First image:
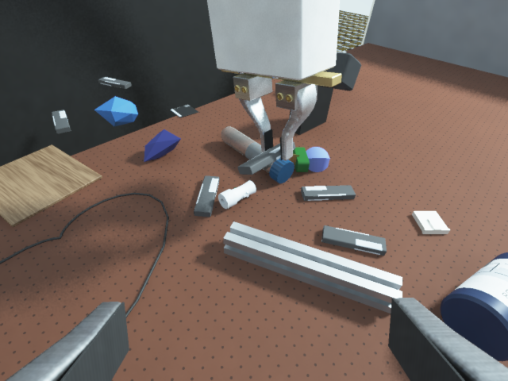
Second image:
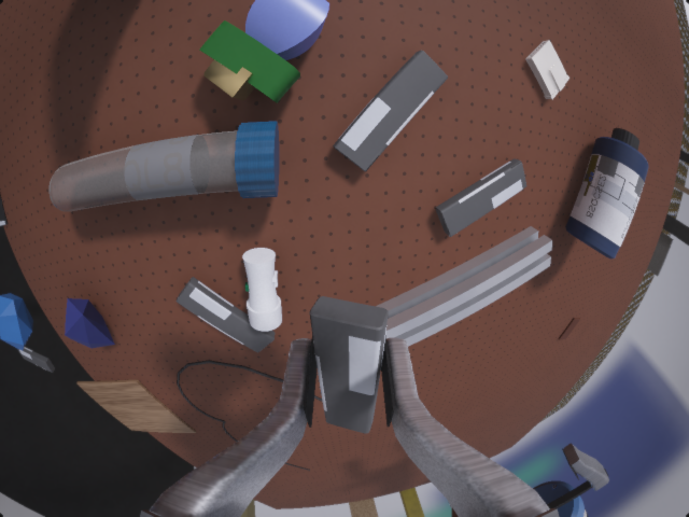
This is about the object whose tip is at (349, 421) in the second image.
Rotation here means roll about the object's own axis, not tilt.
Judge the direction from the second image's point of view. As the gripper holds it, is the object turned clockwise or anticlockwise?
clockwise
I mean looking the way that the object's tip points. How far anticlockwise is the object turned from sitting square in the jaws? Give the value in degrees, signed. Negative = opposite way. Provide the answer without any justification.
-18
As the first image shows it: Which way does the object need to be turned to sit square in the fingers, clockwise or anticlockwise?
clockwise
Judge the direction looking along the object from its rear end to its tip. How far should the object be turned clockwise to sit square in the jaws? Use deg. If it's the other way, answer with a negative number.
-18
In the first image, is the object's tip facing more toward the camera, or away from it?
toward
